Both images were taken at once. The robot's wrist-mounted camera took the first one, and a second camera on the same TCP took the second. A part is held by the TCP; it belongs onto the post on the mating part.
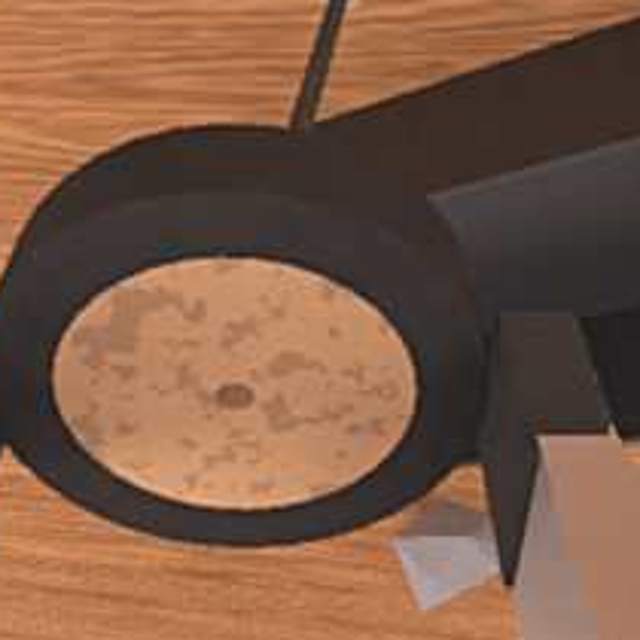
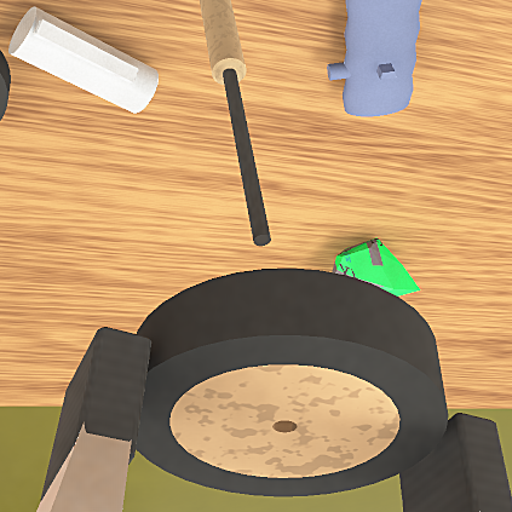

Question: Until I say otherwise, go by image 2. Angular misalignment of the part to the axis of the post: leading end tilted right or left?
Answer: right
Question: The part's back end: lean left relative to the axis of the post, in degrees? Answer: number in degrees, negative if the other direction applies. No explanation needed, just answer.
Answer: +10
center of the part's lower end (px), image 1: (243, 314)
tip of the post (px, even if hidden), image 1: (286, 173)
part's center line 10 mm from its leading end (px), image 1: (235, 391)
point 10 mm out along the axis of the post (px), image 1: (269, 229)
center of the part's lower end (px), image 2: (284, 358)
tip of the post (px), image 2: (262, 240)
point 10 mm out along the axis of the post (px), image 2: (271, 288)
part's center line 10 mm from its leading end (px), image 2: (284, 422)
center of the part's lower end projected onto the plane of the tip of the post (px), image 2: (261, 240)
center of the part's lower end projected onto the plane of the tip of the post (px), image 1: (286, 172)
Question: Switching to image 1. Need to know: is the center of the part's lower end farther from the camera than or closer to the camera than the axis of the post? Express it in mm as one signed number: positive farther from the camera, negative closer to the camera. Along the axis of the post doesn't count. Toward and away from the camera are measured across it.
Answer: -0.1
